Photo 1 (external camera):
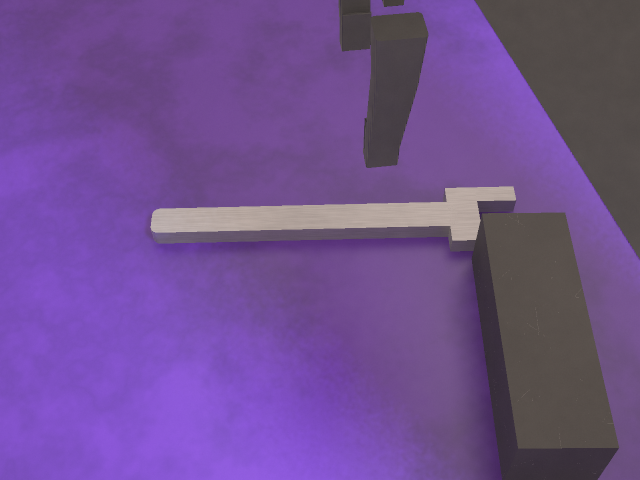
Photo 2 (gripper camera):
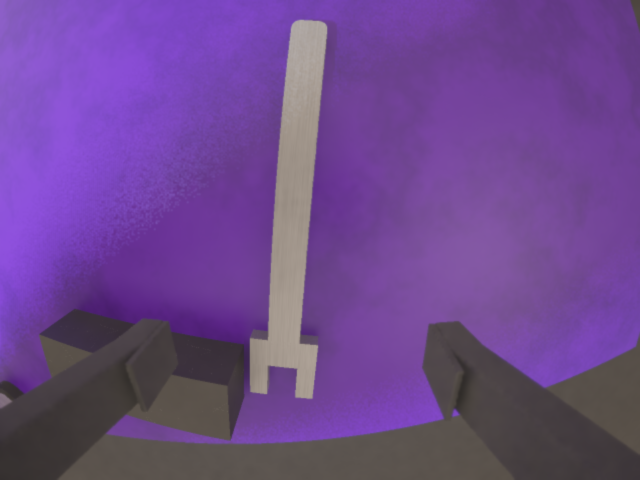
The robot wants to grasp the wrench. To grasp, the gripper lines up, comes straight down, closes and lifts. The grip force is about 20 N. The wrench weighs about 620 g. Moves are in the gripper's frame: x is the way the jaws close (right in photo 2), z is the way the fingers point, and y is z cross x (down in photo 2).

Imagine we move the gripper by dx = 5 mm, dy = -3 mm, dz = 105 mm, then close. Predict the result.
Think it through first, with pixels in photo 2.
Open fingertips: (247, 254) and (387, 253)
Their height above the table: 7 mm
Way in: clear.
The fingers overlap it by 5 mm from their tips.
Width at the pads: 21 mm
Once gripped, the pads press on it head-on.
Weight: about 620 g
Center of mass: (290, 245), 6 mm horizontally from the middle of where it's gripped
The pads can hold that.
Answer: It's held firmly, and lifts cleanly.

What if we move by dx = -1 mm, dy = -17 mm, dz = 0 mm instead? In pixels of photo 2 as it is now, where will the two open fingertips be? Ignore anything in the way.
(163, 300) and (428, 302)

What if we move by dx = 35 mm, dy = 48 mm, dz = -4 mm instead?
(278, 448) and (486, 434)

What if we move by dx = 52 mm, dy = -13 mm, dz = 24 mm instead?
(317, 287) and (520, 280)

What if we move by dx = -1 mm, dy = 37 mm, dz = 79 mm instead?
(234, 328) and (381, 329)
